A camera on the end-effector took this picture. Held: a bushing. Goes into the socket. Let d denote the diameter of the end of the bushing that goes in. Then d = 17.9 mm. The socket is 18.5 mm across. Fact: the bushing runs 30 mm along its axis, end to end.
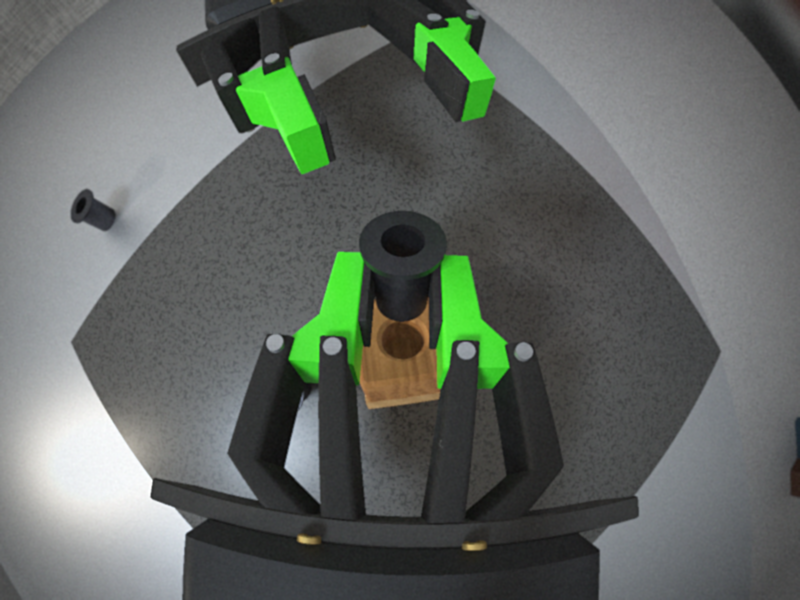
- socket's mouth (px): [402, 337]
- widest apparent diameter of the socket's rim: 44 px
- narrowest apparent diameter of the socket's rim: 39 px
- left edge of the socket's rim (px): [380, 338]
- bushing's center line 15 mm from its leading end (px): [402, 272]
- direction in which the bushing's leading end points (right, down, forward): [-0.01, 0.54, 0.84]
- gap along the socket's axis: 29.9 mm
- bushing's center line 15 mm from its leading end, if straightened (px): [400, 272]
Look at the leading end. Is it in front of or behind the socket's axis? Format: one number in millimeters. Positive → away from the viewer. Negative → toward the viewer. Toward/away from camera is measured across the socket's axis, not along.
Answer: -0.2
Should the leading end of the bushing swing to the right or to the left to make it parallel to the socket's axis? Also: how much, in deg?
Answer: 2 deg right
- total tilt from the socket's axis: 2 deg
